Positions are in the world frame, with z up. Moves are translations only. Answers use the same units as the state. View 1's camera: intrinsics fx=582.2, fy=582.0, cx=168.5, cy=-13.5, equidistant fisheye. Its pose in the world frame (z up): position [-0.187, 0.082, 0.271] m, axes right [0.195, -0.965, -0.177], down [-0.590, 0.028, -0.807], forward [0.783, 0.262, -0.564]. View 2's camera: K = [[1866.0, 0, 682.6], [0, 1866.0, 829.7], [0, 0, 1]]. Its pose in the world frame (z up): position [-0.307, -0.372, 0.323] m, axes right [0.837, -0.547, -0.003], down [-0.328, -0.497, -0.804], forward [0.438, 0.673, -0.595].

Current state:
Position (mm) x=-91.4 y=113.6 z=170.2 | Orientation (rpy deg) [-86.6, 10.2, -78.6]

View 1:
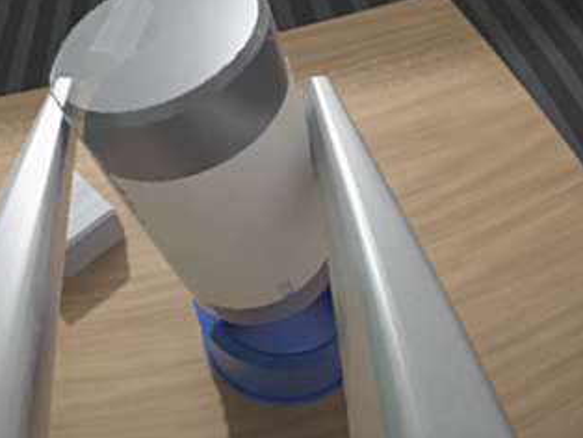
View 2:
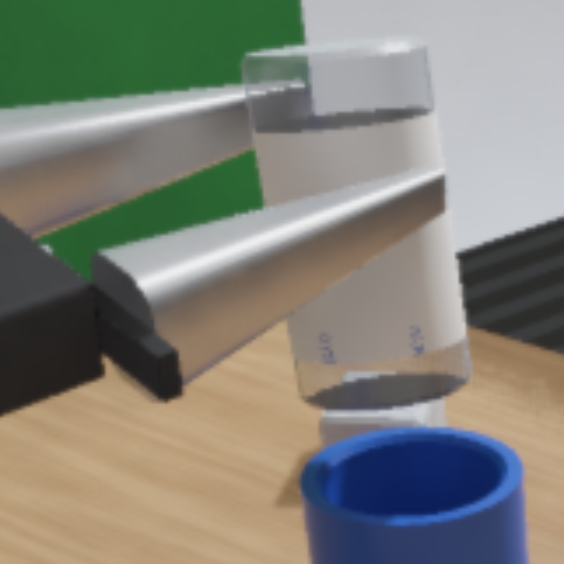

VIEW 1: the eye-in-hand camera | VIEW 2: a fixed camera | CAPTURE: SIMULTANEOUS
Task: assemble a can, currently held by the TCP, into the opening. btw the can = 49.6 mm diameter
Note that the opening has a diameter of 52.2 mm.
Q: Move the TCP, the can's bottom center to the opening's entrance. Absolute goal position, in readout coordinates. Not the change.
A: x=-89.3 y=106.7 z=146.8
